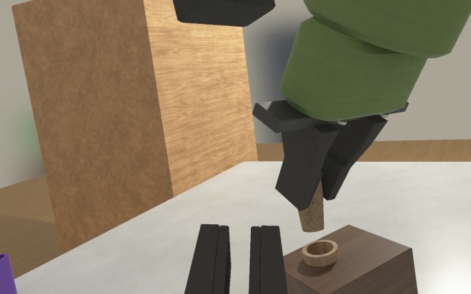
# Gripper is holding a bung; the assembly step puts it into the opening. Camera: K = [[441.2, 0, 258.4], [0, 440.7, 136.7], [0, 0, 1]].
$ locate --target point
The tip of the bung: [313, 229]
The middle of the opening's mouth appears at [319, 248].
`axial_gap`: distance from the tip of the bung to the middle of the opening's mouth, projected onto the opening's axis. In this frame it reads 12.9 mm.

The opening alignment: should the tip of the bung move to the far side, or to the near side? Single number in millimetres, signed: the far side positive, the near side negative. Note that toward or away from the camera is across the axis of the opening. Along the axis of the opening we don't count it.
2.9
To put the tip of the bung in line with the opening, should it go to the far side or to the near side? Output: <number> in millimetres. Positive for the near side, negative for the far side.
-2.9
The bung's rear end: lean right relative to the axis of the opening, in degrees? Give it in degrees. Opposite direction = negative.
2
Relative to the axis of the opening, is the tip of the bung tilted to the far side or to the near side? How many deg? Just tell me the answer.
Near side, 10°
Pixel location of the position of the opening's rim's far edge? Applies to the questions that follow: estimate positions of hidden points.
[318, 241]
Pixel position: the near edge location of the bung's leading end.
[313, 232]
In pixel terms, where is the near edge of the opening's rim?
[321, 254]
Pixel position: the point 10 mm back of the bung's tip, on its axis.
[310, 210]
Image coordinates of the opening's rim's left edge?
[306, 250]
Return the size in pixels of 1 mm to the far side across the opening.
0.9
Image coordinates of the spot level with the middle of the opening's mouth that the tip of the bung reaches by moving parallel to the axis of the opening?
[317, 251]
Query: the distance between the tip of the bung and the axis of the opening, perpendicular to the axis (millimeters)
3.3 mm
